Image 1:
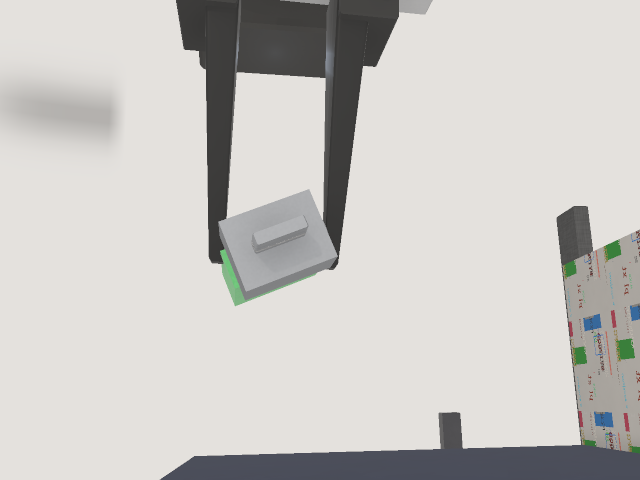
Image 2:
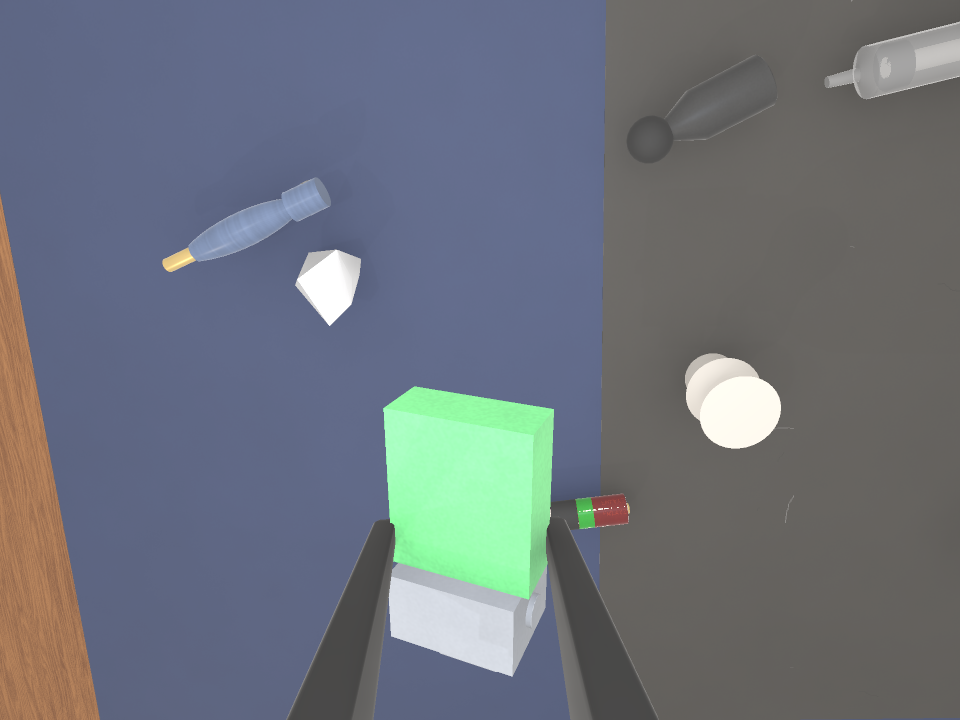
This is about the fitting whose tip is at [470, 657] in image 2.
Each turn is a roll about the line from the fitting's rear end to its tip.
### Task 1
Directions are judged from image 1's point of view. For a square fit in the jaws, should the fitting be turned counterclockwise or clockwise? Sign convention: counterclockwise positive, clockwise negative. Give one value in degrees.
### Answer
-24.4
